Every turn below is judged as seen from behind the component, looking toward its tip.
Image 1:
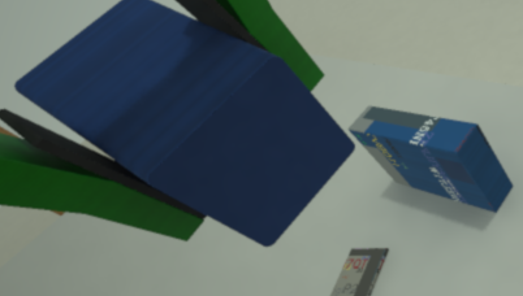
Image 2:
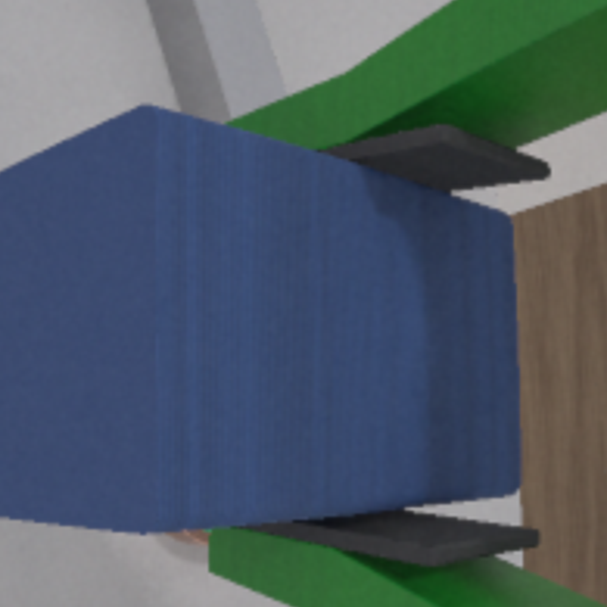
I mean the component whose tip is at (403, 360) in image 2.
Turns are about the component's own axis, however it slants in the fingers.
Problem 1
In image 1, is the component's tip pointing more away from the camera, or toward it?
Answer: toward

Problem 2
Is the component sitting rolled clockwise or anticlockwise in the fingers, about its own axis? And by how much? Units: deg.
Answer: 4° anticlockwise

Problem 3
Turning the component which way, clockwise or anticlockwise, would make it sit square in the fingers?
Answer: clockwise
